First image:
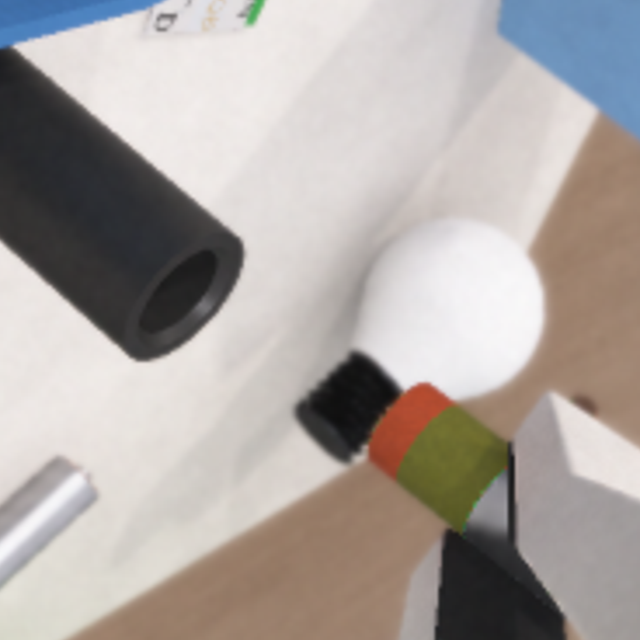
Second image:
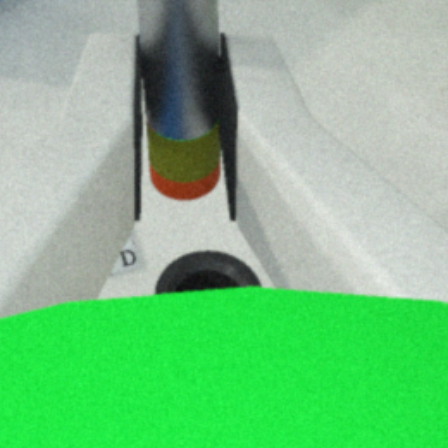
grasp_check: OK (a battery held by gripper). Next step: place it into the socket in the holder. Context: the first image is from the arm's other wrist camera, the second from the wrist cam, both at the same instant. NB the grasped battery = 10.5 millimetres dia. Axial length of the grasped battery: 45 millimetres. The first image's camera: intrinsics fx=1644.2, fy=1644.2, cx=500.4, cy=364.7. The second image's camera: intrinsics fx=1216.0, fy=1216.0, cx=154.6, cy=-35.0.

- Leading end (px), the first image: (396, 419)
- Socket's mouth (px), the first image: (185, 297)
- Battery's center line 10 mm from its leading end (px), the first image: (469, 476)
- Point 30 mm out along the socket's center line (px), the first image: (385, 471)
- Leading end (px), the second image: (185, 174)
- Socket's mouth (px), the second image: (209, 295)
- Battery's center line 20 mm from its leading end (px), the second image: (181, 80)
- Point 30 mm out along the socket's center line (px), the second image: (214, 175)
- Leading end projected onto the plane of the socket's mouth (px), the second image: (183, 280)
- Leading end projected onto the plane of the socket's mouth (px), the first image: (219, 268)
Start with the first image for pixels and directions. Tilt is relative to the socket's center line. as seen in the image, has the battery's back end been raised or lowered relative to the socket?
it's been raised.
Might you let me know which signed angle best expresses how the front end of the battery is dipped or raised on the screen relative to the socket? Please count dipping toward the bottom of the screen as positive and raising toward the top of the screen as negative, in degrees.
+2°
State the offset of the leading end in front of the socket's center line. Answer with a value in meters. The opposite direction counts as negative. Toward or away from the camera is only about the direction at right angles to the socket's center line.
-0.0015
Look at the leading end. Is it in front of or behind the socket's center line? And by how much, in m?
Behind, 0.0015 m
